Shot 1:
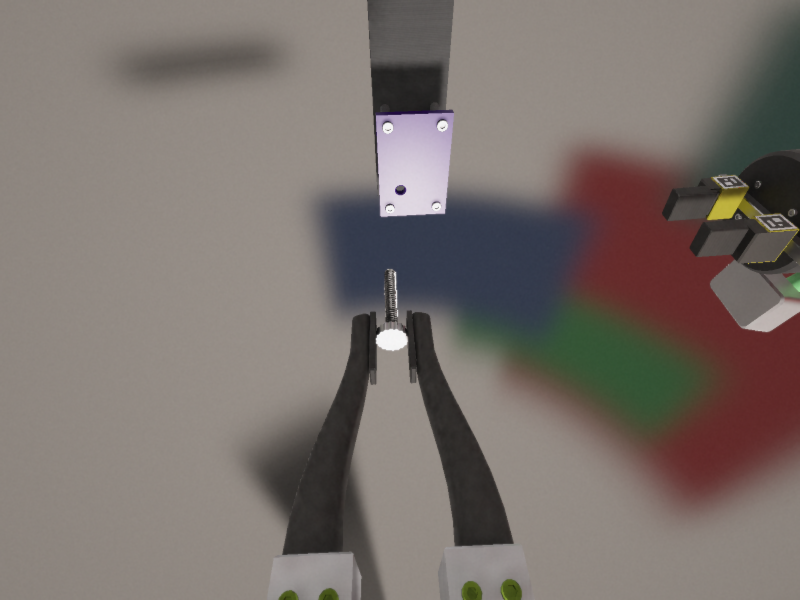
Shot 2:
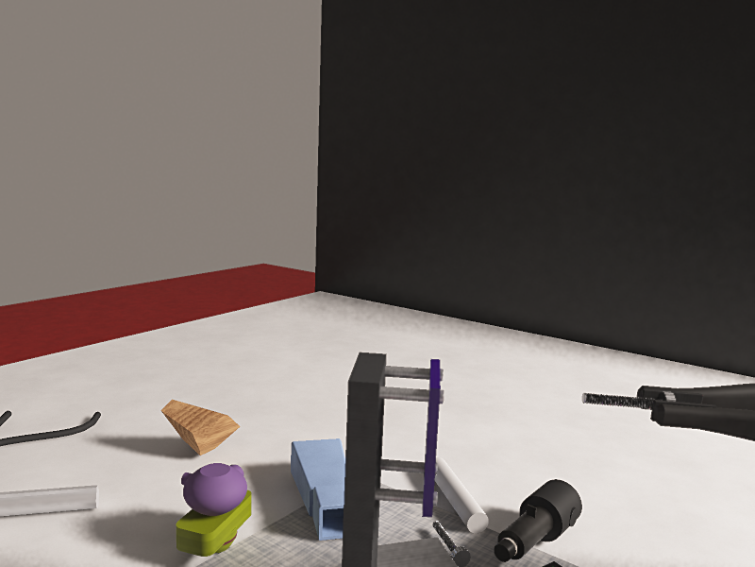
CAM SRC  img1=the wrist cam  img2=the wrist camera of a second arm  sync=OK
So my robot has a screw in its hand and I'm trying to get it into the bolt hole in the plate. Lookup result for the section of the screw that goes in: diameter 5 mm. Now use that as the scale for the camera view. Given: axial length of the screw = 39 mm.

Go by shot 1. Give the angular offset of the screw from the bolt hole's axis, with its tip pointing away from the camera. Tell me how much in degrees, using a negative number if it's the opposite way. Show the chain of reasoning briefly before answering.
Tip at x=389, y=272
30 mm back along its center line: x=391, y=322
If it were straight, that would be at x=395, y=324
The difference has a component of 1.8 px closer to the camera
At about 1.7 px/mm, that's 1.8 / 1.7 = 1.1 mm
Its tail end leans asin(1.1 / 30) = 2° that way, so its tip points farther from the camera
So: +2

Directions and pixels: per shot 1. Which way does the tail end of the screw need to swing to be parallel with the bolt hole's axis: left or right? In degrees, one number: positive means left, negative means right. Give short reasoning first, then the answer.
Tip at x=389, y=272
30 mm back along its center line: x=391, y=322
If it were straight, that would be at x=395, y=324
The difference has a component of 3.2 px left
At about 2.59 px/mm, that's 3.2 / 2.59 = 1.2 mm
Its tail end leans asin(1.2 / 30) = 2° that way, so its tip points right
So: -2

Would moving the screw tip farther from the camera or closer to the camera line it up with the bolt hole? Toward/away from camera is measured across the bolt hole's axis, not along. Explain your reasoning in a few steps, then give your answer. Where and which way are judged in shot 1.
Shot 1: tip at x=389, y=272, bolt hole at x=400, y=190
Shot 2: tip at x=583, y=398, bolt hole at x=437, y=402
Let g be the gap along the axis, d the offset away from shot 1's camera, and s the offset to the right in shot 1
s ≈ -10.7 mm
In shot 1 it looks 33.7 mm out along the axis: 0.5 g + 0.87 d + 0.04 s = 33.7
In shot 2 it looks 64.6 mm out along the axis: 1.0 g + 0.01 d + 0.02 s = 64.6
Solving: g = 64.8 mm, d = 2.0 mm
So: Closer

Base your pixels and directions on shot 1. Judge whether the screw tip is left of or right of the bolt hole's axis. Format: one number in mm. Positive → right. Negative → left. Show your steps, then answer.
Tip at x=389, y=272, bolt hole at x=400, y=190
Gap along the axis ≈ 64.8 mm
Pushed straight in, it lands at x=382, y=196
Its miss has a component of 19.1 px left
Scale that way ≈ 1.79 px/mm
Offset = 19.1 / 1.79 = 10.7 mm
So: -10.7

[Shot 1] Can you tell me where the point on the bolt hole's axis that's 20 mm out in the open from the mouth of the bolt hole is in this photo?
x=403, y=209

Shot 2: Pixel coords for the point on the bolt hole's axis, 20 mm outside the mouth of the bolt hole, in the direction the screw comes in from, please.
x=483, y=406

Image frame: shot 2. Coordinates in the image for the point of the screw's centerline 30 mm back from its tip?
x=650, y=403

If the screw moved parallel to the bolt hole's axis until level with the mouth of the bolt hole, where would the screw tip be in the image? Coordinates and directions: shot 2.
x=438, y=387

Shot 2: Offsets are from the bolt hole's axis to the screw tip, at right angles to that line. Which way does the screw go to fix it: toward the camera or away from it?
Toward the camera, 8.6 mm.

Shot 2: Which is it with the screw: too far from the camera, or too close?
Too far from the camera, 8.6 mm.

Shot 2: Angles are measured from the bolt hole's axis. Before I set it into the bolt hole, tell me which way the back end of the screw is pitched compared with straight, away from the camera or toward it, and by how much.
Away from the camera by 3°
